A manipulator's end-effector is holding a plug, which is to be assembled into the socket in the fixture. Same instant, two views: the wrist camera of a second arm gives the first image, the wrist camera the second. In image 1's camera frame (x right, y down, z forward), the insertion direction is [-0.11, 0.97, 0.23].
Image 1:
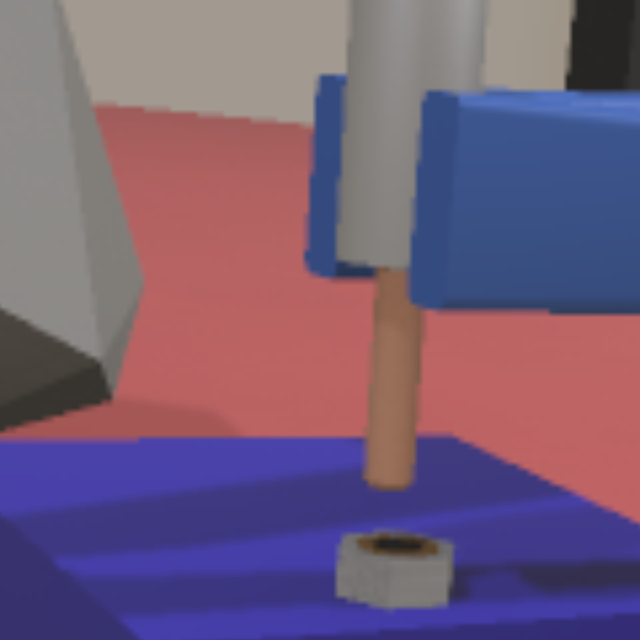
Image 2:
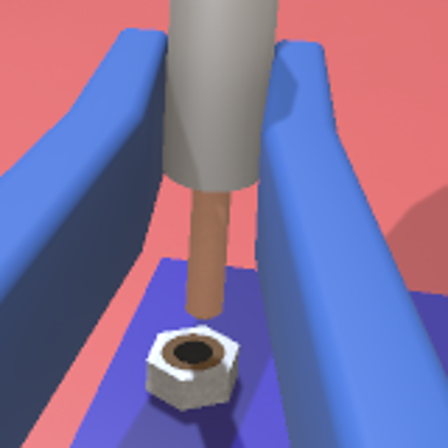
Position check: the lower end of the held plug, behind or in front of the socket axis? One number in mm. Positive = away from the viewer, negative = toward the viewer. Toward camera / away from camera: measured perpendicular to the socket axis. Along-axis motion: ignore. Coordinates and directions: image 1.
0.3
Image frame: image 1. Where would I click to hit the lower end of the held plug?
(388, 486)
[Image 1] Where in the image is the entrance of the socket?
(397, 545)
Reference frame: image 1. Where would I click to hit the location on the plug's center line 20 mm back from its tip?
(404, 237)
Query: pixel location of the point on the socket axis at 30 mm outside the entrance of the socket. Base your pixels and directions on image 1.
(428, 172)
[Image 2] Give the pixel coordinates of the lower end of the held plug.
(203, 312)
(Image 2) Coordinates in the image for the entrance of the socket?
(193, 352)
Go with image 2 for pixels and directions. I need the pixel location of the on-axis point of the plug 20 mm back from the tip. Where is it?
(214, 149)
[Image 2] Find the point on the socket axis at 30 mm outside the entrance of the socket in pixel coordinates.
(200, 105)
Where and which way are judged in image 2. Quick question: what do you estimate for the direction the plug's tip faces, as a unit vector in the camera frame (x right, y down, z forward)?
[-0.11, 0.89, 0.44]
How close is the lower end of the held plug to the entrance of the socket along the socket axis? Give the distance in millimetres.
4.7 mm
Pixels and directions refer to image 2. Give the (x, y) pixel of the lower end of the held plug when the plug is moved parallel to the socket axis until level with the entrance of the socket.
(202, 348)
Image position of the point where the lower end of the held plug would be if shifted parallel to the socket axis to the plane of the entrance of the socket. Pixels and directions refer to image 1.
(383, 543)
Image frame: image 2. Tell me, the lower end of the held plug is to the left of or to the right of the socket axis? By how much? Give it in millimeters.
Right, 1.0 mm
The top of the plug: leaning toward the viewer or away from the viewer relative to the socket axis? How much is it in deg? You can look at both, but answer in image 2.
Toward, 0.2 degrees
